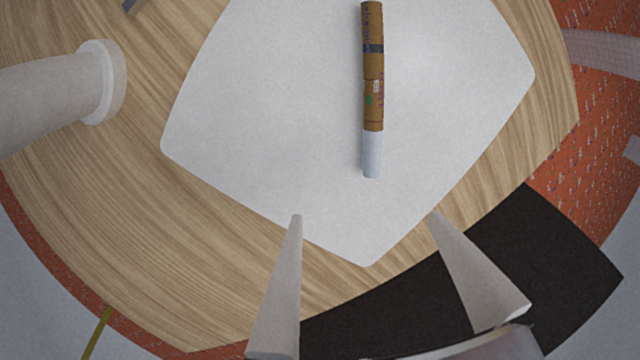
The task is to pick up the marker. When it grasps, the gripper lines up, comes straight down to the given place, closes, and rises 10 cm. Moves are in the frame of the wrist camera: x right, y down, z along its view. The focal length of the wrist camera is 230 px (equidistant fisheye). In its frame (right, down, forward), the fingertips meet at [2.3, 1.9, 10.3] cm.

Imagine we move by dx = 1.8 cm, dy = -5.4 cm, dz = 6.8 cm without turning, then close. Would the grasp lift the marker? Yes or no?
No

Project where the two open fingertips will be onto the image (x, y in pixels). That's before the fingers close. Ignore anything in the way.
[333, 132] and [409, 135]

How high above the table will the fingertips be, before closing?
1.5 cm

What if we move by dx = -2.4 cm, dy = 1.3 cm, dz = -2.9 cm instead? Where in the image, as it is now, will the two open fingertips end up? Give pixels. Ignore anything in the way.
[230, 270] and [401, 269]

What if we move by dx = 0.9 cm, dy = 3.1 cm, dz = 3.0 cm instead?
[322, 262] and [416, 256]

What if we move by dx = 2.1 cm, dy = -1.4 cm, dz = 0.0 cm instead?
[349, 191] and [462, 189]

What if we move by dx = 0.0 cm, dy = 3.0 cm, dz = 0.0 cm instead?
[303, 282] and [422, 275]

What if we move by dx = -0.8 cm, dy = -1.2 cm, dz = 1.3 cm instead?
[289, 192] and [405, 192]

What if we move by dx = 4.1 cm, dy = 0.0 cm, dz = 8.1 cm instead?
[360, 203] and [427, 201]

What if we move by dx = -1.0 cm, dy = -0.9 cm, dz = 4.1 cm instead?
[291, 195] and [386, 194]

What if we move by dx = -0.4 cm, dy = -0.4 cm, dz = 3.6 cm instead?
[300, 205] and [398, 204]
